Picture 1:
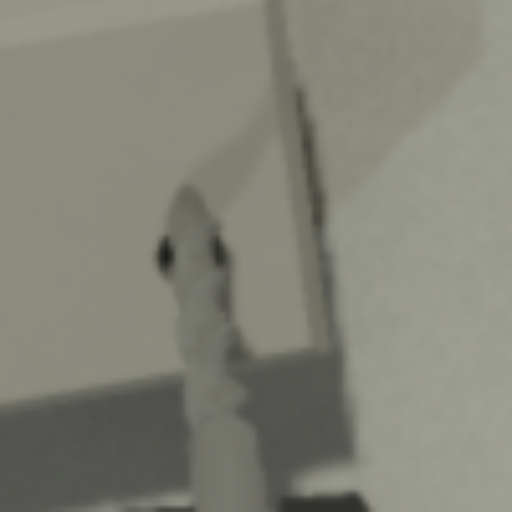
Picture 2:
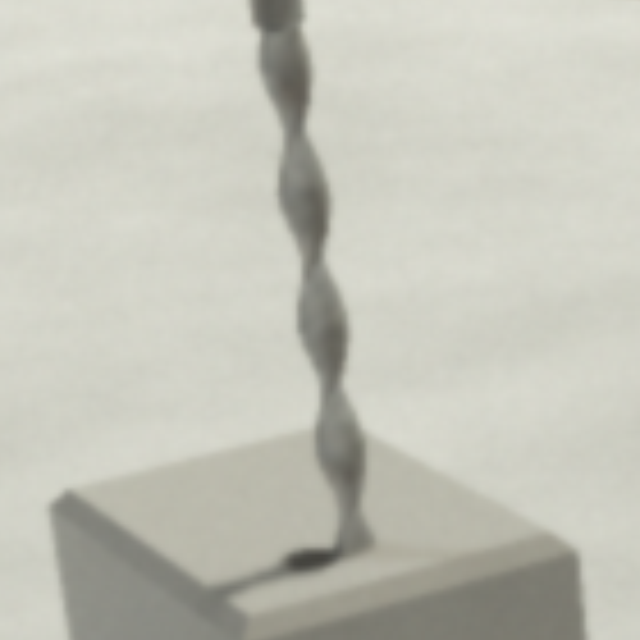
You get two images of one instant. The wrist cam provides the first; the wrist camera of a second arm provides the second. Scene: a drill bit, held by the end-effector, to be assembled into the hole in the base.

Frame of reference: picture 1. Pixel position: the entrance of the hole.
(191, 256)

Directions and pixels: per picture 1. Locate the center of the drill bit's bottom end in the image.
(193, 208)

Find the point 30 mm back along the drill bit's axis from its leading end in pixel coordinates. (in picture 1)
(219, 422)

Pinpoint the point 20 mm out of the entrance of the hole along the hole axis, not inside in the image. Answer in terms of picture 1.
(232, 390)

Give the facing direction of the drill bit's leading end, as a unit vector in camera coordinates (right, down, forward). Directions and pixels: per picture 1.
[-0.06, -0.45, 0.89]

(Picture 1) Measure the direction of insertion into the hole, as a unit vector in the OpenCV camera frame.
[-0.13, -0.45, 0.89]

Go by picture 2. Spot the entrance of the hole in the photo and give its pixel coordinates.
(310, 559)

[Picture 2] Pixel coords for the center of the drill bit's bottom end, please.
(354, 547)

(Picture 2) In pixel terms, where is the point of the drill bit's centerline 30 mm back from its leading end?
(285, 69)

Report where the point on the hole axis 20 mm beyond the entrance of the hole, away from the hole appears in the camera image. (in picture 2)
(270, 248)

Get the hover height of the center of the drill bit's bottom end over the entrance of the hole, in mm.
0.2 mm

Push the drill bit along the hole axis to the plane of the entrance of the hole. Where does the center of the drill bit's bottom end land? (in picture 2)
(355, 550)

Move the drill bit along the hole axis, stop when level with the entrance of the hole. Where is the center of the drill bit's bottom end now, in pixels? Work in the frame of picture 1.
(192, 207)

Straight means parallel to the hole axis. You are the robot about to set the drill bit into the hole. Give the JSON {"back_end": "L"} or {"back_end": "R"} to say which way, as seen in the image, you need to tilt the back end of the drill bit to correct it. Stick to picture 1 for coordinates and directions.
{"back_end": "R"}

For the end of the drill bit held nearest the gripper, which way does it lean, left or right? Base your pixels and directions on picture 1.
left

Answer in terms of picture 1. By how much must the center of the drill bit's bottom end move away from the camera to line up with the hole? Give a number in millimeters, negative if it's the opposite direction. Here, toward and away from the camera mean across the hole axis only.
2.8

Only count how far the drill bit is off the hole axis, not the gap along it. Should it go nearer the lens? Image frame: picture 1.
No

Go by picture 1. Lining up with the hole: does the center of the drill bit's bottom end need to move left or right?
Left

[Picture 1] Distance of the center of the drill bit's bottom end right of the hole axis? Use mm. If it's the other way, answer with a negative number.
0.9

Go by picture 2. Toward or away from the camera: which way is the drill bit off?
Away from the camera

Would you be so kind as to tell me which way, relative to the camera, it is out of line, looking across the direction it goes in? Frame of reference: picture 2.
Away from the camera

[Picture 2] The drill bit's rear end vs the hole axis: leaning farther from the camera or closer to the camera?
Farther
